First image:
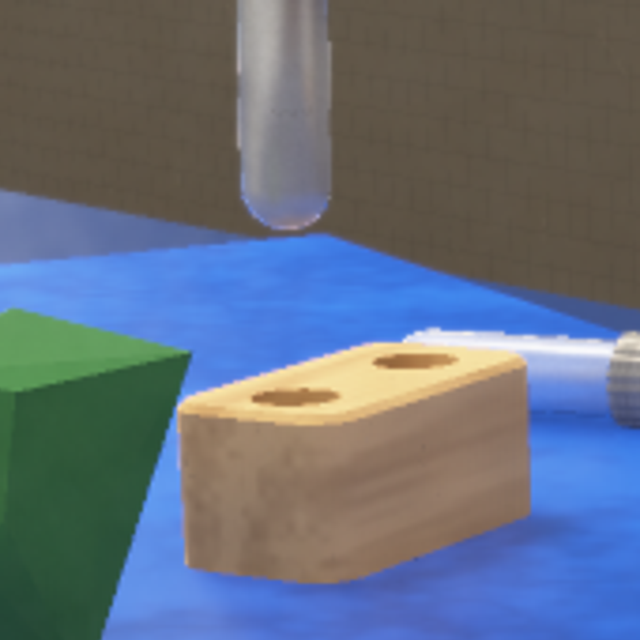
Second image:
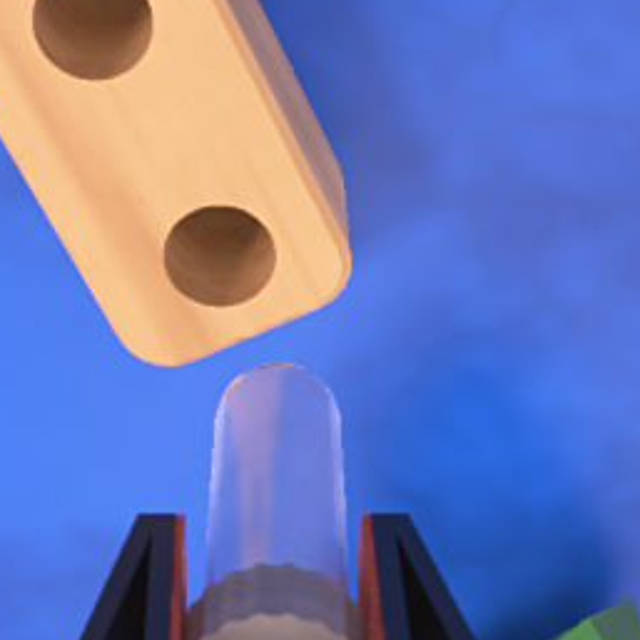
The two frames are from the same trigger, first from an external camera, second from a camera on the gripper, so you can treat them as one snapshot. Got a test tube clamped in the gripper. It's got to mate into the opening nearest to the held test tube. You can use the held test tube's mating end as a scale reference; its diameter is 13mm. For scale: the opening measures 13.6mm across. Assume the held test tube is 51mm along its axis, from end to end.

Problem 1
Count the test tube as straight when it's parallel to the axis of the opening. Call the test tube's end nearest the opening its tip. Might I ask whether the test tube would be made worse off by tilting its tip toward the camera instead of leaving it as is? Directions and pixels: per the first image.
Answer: Yes
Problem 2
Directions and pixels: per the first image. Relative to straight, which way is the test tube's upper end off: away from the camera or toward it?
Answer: Its upper end is off away from the camera.
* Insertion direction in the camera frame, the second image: [0.01, -0.49, 0.87]
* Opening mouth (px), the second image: (219, 256)
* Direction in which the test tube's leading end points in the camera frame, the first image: [0.00, 0.96, 0.27]
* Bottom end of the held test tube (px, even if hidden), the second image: (278, 395)
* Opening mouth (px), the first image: (295, 397)
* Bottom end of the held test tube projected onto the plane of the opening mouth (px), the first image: (295, 407)
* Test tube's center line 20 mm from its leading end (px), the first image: (283, 88)
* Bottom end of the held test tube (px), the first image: (287, 228)
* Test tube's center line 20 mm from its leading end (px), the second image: (277, 493)
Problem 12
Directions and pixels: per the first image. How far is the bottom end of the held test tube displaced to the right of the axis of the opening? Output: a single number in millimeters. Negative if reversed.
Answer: -0.1
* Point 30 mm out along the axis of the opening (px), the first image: (286, 194)
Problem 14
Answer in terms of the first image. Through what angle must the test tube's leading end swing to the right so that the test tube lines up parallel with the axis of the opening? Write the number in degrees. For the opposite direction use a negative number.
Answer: 1
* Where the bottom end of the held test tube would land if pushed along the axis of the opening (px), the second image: (275, 285)
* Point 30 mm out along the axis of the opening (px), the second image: (214, 383)
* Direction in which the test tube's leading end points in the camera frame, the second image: [0.03, -0.46, 0.89]
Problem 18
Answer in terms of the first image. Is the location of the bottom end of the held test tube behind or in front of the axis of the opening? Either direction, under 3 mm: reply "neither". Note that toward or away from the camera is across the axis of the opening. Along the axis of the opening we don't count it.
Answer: In front
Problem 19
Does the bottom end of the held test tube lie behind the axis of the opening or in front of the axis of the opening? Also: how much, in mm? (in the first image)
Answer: In front, 7.7 mm
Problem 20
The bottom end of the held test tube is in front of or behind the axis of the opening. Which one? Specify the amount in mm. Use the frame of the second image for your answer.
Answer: Behind, 3.8 mm
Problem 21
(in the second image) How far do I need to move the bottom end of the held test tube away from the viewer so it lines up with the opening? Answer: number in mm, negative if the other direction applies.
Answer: -3.8
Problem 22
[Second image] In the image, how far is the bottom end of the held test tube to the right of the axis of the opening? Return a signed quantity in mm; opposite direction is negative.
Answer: 6.8
